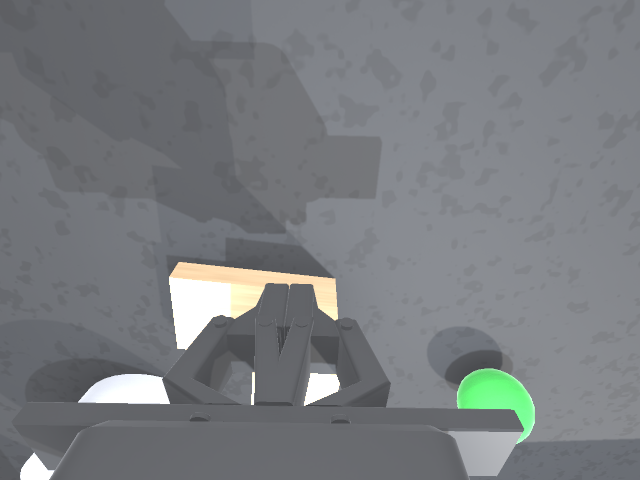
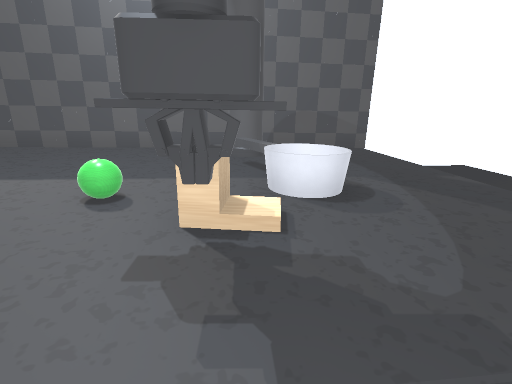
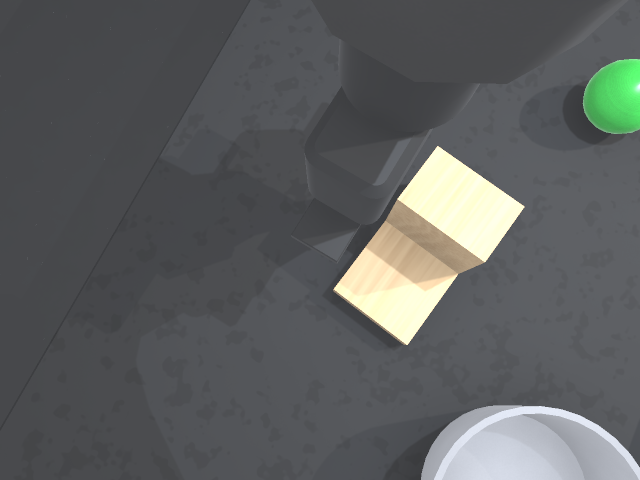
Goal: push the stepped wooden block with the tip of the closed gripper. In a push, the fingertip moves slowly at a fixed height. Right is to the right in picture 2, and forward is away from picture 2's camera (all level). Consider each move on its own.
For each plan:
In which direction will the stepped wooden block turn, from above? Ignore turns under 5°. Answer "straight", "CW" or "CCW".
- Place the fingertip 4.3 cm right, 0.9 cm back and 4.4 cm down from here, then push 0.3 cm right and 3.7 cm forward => CCW
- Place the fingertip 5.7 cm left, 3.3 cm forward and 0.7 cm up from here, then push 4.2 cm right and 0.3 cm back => CCW
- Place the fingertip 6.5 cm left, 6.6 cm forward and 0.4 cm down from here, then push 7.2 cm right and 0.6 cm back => CW
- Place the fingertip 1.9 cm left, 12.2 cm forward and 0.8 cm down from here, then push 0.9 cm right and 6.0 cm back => CCW
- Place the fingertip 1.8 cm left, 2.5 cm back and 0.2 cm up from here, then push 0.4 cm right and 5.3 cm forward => CW
